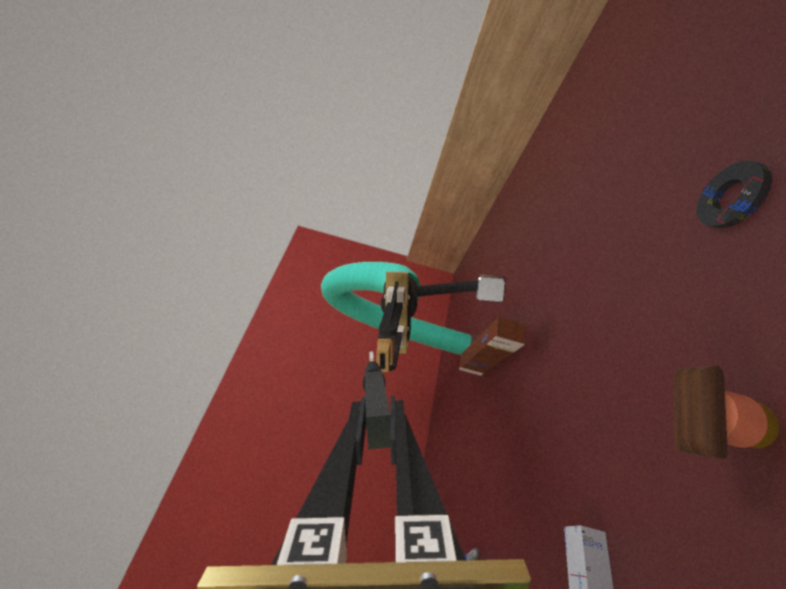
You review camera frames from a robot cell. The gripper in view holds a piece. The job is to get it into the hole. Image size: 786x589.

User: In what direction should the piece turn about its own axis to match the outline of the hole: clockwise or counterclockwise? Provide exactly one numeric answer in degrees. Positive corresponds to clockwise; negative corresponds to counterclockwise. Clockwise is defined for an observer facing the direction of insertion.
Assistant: 2
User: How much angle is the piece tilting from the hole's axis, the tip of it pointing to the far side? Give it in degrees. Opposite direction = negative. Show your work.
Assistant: Tip at [371, 358]
50 mm back along its center line: [376, 405]
If it were straight, that would be at [357, 399]
The difference has a component of 2.1 px to the far side
At about 1.61 px/mm, that's 2.1 / 1.61 = 1.3 mm
Its rear end leans asin(1.3 / 50) = 1° that way, so its tip points to the near side
Answer: -1
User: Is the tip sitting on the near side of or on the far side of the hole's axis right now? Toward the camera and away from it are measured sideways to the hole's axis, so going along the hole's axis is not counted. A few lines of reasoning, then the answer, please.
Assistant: Tip at [371, 358], hole at [382, 361]
Gap along the axis ≈ 11.9 mm
Pushed straight in, it lands at [374, 351]
Its miss has a component of 7.0 px to the near side
Scale that way ≈ 1.27 px/mm
Offset = 7.0 / 1.27 = 5.5 mm
Answer: Near side
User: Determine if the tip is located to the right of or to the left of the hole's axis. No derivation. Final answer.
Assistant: Left
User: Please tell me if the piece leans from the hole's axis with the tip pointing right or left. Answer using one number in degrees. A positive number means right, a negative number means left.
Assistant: -12
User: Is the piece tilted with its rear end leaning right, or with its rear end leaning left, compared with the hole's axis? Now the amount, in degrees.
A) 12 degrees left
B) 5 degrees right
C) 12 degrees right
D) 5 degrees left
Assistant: C
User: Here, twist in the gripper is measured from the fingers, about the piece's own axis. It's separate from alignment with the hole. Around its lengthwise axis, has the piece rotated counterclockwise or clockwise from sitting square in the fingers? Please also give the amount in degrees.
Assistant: 0 degrees
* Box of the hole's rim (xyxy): [380, 353, 385, 369]
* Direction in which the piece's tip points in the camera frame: [-0.11, -0.34, 0.93]
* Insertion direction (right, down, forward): [0.09, -0.26, 0.96]
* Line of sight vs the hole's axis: 27 degrees
